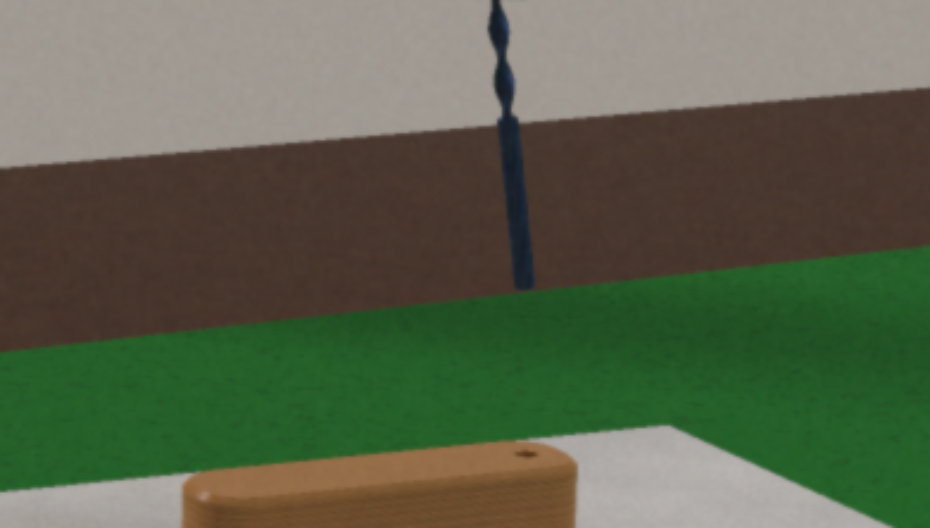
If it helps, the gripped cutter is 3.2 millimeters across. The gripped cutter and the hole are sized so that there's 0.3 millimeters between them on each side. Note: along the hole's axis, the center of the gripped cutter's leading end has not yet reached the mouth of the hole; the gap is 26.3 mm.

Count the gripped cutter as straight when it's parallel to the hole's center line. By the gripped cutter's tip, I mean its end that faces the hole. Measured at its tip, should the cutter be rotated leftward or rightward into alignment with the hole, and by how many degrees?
Leftward, 8°

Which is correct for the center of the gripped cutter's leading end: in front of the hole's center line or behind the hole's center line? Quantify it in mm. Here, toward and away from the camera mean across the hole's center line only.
in front, 2.2 mm

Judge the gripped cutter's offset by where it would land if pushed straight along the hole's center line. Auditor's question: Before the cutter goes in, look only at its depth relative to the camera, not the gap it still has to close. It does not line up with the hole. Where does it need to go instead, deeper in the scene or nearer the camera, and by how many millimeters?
Deeper in the scene, 2.2 mm

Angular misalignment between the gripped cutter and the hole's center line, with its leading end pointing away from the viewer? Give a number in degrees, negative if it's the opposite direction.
-2

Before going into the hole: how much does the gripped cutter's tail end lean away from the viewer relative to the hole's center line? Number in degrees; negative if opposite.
2

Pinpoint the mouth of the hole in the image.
(526, 454)

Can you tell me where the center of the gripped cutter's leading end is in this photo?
(525, 288)

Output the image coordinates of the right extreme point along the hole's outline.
(538, 454)

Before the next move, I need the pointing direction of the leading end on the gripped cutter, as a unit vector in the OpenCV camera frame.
[0.10, 0.98, 0.19]

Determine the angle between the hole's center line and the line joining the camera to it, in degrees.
76 deg

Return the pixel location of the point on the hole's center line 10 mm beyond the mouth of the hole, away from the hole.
(528, 390)

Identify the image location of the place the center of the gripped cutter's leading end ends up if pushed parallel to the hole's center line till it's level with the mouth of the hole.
(519, 457)

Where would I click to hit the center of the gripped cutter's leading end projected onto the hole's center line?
(531, 286)
